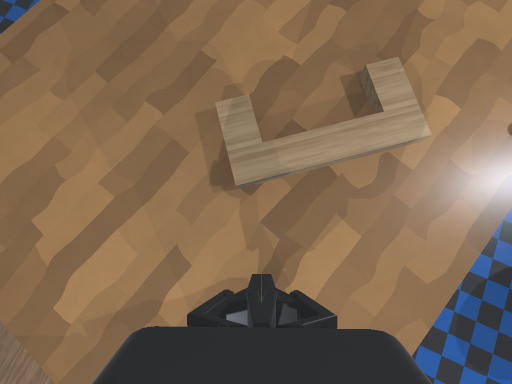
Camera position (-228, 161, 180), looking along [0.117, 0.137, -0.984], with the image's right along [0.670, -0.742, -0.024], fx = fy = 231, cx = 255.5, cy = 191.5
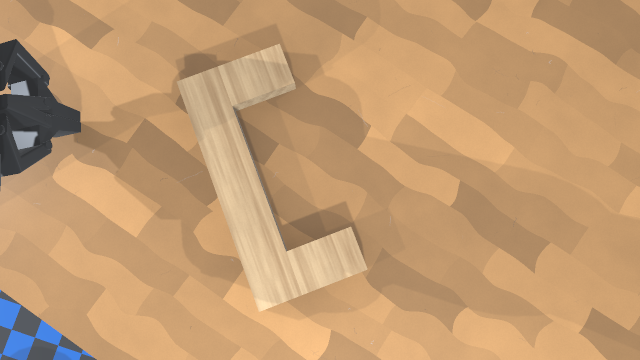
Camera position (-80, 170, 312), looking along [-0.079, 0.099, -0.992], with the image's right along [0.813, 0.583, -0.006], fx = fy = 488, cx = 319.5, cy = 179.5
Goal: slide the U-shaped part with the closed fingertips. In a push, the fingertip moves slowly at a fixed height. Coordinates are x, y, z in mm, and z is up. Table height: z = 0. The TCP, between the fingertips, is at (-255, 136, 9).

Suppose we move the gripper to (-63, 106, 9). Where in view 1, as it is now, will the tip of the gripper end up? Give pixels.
(455, 121)

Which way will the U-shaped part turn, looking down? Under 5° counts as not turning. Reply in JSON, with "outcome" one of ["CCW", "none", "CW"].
{"outcome": "none"}
